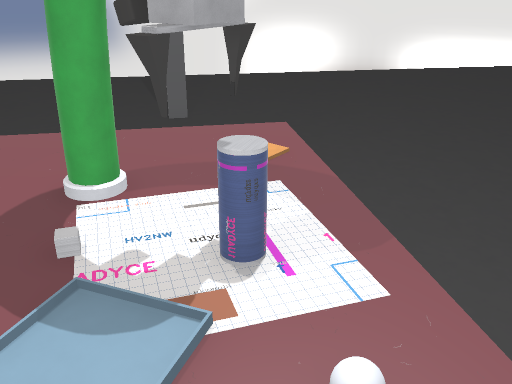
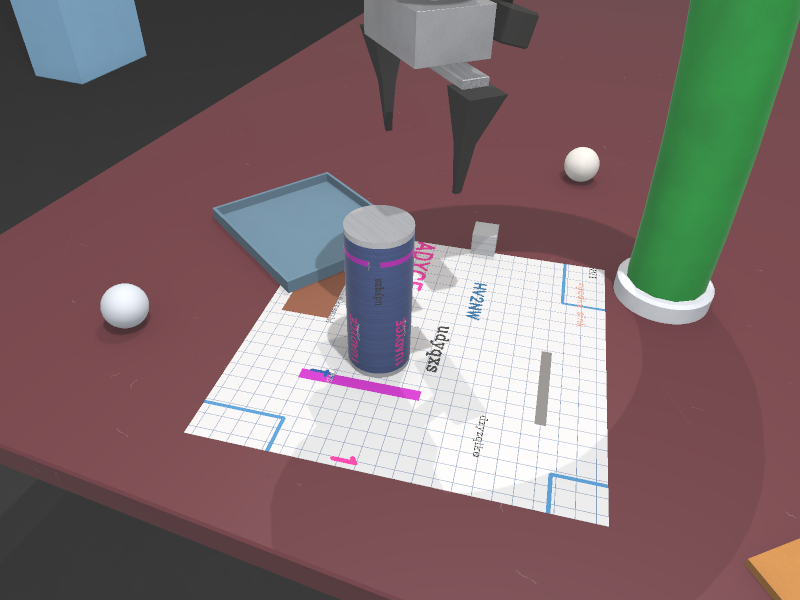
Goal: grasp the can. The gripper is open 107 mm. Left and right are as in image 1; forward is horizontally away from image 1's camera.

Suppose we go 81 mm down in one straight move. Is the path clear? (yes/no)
yes
